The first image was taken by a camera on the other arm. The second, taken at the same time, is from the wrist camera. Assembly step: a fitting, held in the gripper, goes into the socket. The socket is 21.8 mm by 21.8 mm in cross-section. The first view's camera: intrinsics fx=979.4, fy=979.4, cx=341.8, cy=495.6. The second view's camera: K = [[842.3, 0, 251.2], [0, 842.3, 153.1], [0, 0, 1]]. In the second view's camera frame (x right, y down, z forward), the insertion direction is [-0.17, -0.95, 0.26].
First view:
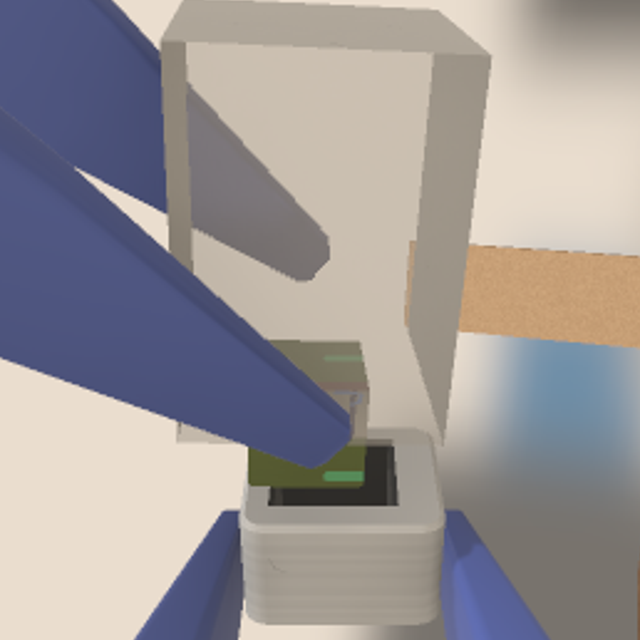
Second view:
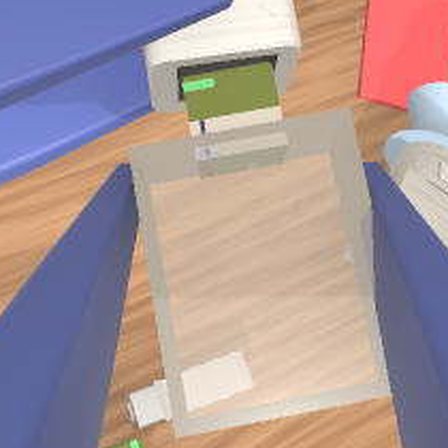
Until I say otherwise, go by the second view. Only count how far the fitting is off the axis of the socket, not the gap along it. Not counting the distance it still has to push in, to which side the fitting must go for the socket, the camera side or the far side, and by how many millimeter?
To the far side, 5.7 mm.
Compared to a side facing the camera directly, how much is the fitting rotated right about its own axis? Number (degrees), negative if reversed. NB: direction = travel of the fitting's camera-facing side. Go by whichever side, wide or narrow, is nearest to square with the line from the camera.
+2
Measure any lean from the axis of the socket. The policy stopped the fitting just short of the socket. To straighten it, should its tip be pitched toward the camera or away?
Its tip should be pitched away from the camera.
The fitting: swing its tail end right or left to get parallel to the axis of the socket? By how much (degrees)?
1° left
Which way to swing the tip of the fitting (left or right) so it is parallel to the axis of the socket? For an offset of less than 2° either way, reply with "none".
none
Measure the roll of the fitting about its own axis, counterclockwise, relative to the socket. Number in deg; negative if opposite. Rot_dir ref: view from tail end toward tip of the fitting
+4
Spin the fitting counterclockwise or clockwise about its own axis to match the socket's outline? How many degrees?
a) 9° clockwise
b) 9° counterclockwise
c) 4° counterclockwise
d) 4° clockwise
d
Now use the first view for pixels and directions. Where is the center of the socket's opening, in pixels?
(333, 471)
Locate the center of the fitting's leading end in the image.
(303, 459)
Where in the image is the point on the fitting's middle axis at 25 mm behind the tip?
(308, 337)
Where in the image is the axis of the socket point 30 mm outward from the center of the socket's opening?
(332, 326)
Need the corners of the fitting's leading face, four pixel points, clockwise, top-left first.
(252, 433), (351, 434), (359, 487), (251, 486)
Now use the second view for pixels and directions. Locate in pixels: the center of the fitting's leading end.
(226, 82)
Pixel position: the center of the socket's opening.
(226, 79)
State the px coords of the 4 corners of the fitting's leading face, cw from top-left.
(183, 76), (268, 61), (266, 87), (188, 101)
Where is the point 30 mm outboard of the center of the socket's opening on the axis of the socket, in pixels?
(246, 197)
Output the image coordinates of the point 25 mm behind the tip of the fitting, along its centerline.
(246, 184)
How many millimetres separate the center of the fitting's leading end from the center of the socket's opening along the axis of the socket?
3.0 mm
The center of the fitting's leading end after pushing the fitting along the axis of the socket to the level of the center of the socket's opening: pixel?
(224, 70)
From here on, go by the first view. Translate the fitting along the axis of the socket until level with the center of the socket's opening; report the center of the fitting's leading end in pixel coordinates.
(304, 472)
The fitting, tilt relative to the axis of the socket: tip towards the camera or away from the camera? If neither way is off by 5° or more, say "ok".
ok
